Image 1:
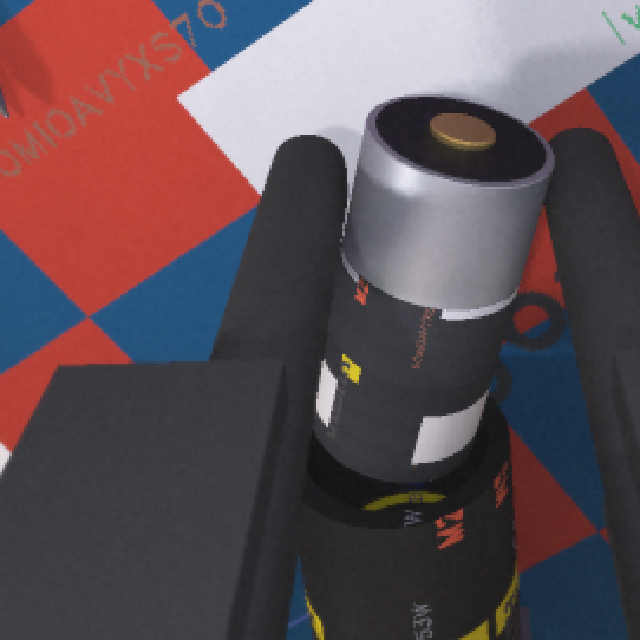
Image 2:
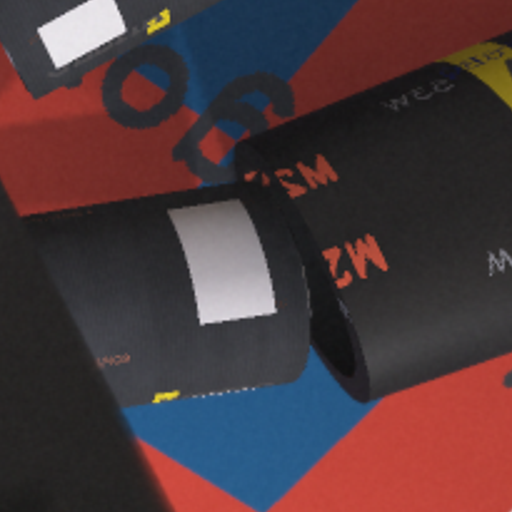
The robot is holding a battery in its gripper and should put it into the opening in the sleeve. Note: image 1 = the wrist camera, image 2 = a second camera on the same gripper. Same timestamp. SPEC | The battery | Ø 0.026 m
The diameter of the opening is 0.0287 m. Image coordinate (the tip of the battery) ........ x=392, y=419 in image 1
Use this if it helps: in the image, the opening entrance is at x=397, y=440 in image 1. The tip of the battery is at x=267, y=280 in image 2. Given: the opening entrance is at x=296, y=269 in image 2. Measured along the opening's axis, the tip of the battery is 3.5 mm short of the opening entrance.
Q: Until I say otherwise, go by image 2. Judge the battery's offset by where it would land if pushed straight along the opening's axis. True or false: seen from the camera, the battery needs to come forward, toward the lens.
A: True

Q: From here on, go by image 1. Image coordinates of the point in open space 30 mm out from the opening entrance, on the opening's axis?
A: x=379, y=274

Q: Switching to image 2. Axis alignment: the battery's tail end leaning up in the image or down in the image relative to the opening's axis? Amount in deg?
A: 12 degrees up

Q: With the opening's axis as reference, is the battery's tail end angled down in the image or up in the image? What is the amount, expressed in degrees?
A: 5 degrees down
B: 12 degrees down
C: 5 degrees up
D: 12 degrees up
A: D

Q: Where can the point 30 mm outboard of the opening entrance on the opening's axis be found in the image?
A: x=69, y=355

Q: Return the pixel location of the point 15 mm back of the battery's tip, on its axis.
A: x=148, y=298

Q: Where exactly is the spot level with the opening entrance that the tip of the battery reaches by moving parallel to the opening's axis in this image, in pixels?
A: x=295, y=269

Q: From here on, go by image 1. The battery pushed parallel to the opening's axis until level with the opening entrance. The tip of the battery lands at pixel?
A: x=394, y=437

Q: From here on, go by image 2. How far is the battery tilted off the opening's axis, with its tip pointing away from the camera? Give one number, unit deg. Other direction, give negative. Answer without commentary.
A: 11

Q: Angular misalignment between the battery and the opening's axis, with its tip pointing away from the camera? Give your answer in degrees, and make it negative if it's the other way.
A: 11

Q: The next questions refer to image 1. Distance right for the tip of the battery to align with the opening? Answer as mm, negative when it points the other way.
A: 0.4

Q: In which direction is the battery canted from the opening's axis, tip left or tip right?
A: left

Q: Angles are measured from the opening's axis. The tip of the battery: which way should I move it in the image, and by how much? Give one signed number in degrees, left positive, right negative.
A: -15°
